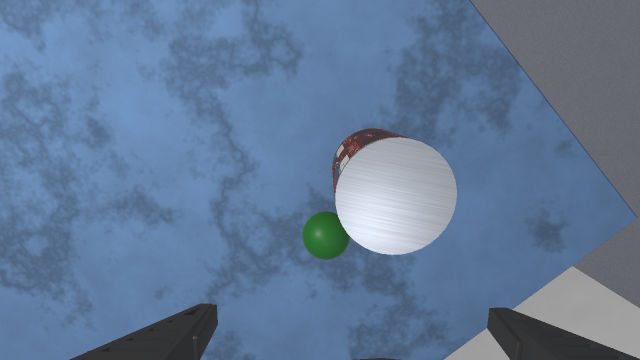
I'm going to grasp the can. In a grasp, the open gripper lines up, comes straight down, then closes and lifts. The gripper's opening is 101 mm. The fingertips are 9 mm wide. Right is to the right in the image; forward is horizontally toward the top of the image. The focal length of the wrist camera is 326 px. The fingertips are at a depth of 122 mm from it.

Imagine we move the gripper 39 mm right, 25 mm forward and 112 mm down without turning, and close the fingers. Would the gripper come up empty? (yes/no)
no
